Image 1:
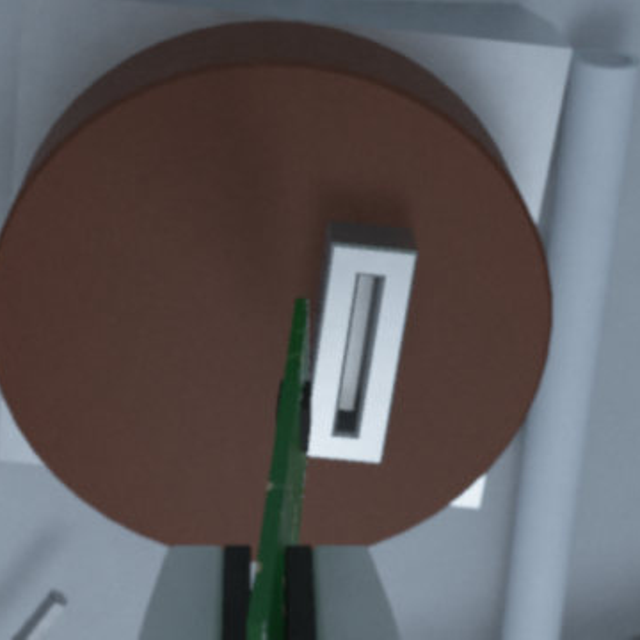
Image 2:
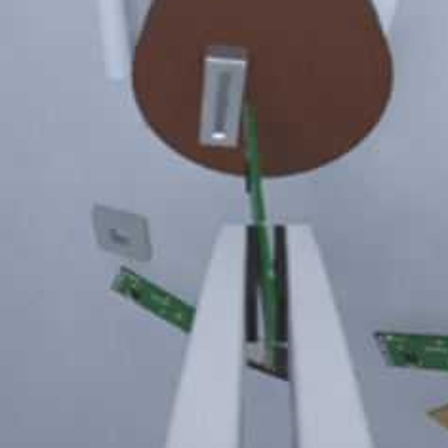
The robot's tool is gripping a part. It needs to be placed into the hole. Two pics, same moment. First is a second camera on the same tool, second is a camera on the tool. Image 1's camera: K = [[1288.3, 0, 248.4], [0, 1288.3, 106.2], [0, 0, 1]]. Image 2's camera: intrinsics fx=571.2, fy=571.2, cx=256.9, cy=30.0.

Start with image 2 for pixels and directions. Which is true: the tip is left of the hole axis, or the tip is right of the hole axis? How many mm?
right, 7.6 mm

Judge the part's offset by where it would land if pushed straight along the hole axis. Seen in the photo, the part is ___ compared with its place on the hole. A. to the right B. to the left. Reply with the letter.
A

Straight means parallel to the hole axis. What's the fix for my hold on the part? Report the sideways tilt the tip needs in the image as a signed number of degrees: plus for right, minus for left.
6°

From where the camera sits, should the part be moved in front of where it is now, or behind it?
in front

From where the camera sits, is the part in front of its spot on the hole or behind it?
behind

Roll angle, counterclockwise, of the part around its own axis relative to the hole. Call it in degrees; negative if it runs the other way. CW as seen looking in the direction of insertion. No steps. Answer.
7

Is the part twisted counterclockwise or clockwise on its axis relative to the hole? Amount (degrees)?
counterclockwise, 7°

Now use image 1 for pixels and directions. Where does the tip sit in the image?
(301, 378)

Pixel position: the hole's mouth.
(357, 357)

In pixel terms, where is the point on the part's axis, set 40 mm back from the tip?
(274, 603)

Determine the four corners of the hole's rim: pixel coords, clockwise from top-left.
(360, 276), (381, 278), (355, 435), (335, 433)

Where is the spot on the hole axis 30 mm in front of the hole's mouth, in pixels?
(379, 504)

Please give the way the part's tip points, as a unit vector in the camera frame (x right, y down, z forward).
[0.10, -0.32, 0.94]

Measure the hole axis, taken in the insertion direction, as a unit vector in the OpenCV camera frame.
[0.01, -0.33, 0.94]

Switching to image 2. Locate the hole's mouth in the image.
(221, 105)

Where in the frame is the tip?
(248, 132)

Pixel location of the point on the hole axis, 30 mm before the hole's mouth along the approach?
(214, 189)

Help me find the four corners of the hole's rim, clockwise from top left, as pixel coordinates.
(220, 72), (230, 73), (223, 136), (214, 135)

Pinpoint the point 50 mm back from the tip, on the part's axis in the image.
(268, 311)

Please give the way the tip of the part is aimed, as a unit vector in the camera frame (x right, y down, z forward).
[-0.09, -0.56, 0.83]

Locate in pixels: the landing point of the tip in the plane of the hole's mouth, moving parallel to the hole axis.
(248, 111)

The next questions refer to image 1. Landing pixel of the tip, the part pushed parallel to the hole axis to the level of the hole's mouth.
(299, 343)

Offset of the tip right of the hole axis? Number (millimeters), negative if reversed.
-7.2

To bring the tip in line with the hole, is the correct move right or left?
right
